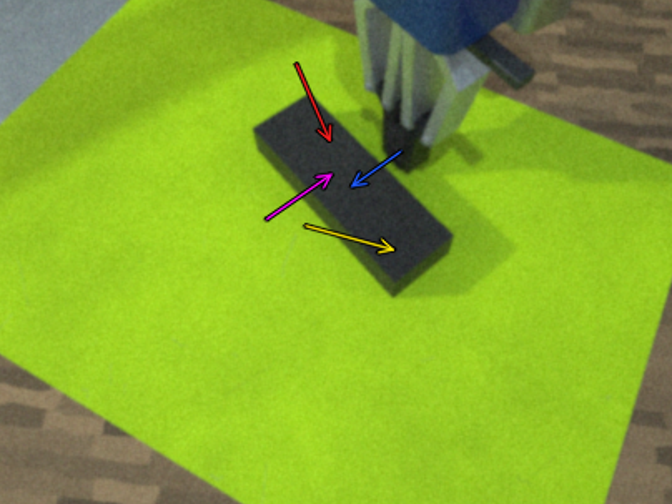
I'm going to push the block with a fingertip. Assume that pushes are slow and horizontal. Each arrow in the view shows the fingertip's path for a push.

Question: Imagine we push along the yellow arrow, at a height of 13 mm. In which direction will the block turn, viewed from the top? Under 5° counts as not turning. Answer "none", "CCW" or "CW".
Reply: CCW
